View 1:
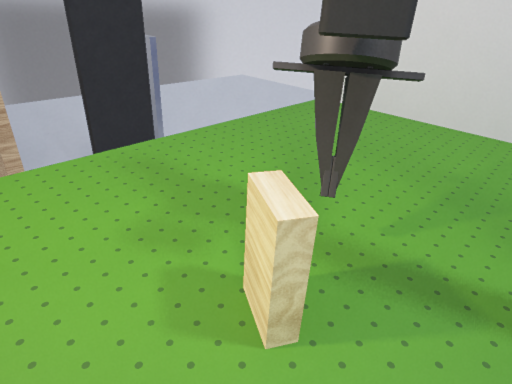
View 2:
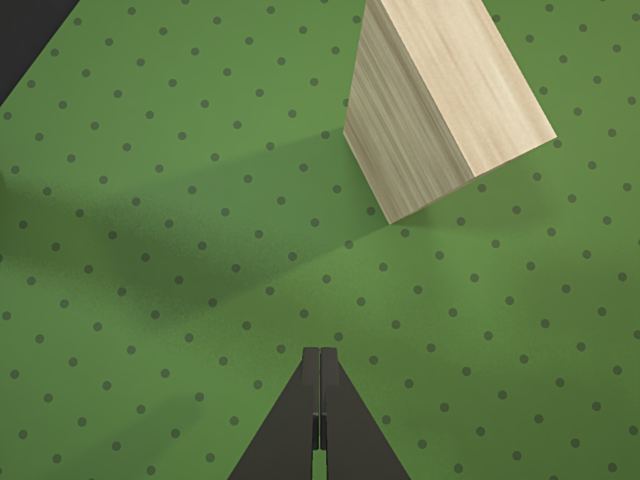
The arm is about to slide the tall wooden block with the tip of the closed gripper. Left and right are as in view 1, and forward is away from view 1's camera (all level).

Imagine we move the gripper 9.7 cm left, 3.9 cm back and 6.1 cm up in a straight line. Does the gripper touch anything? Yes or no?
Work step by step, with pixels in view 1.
Path of the gripper's tip: (327, 195) to (218, 143)
Height above the table: 5.8 cm to 11.9 cm
Nothing is in the way.
Answer: No
